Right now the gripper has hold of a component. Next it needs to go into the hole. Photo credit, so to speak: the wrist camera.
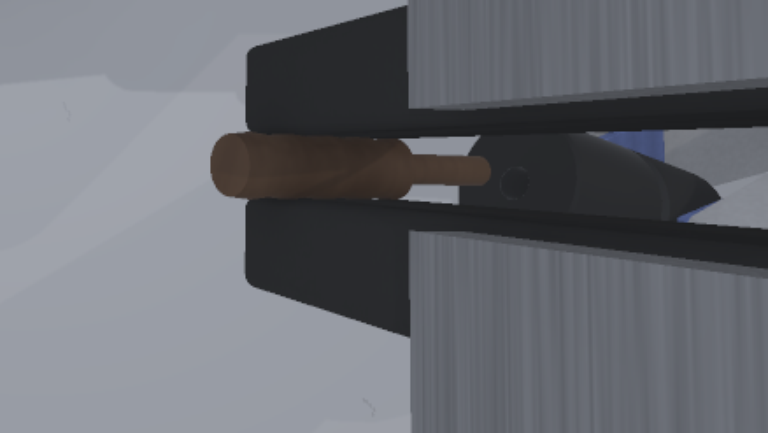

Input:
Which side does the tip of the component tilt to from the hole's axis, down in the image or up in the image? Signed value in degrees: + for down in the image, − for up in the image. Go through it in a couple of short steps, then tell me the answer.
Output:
Tip at (479, 170)
30 mm back along its center line: (289, 166)
If it were straight, that would be at (294, 108)
The difference has a component of 56.4 px down in the image
At about 8.99 px/mm, that's 56.4 / 8.99 = 6.3 mm
Its rear end leans asin(6.3 / 30) = 12° that way, so its tip points up in the image
=> -12

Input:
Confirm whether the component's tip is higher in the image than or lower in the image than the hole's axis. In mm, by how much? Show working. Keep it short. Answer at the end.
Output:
Tip at (479, 170), hole at (514, 183)
Gap along the axis ≈ 6.4 mm
Pushed straight in, it lands at (514, 183)
Its miss has a component of 0.1 px up in the image
Scale that way ≈ 8.0 px/mm
Offset = 0.1 / 8.0 = 0.0 mm
=> 0.0 mm

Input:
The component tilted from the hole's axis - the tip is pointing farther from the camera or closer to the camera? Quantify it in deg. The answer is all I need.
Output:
farther, 3°

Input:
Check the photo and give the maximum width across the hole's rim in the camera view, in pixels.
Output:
33 px

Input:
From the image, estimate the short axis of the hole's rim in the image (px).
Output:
27 px

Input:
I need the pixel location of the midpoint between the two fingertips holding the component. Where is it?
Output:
(320, 167)

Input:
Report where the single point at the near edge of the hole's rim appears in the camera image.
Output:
(527, 187)

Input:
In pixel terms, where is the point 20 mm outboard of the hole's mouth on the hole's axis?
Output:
(399, 144)

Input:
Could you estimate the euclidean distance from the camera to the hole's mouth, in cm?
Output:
16.1 cm

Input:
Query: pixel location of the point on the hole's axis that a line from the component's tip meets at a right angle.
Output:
(479, 171)
